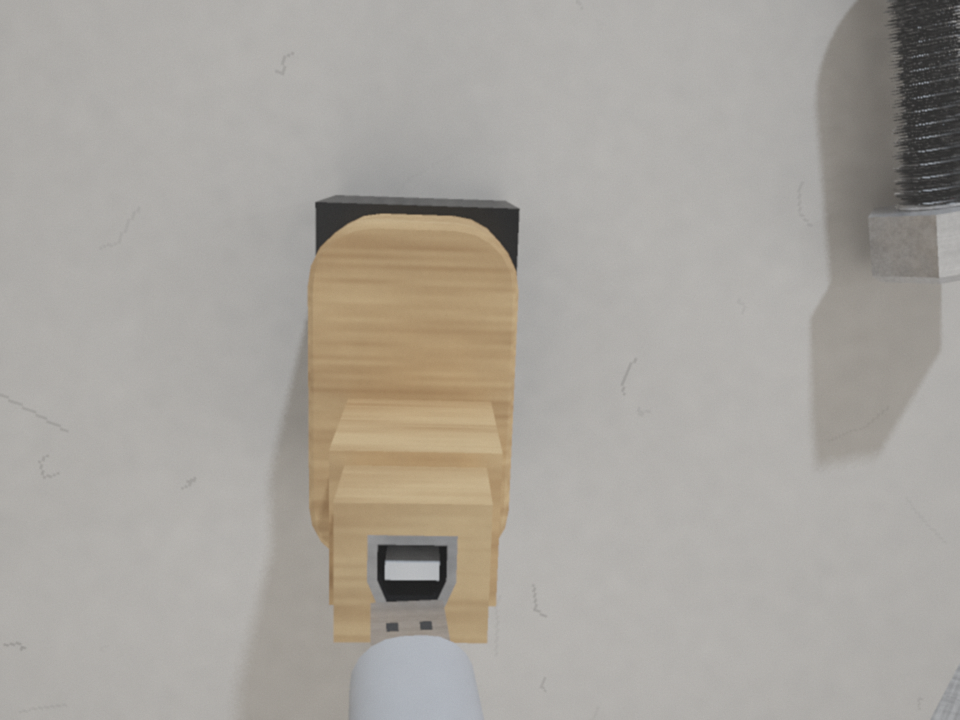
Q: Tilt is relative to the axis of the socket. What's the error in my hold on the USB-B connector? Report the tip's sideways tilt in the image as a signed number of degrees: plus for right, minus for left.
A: -5°
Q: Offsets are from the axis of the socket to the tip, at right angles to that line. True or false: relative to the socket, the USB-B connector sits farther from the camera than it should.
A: True
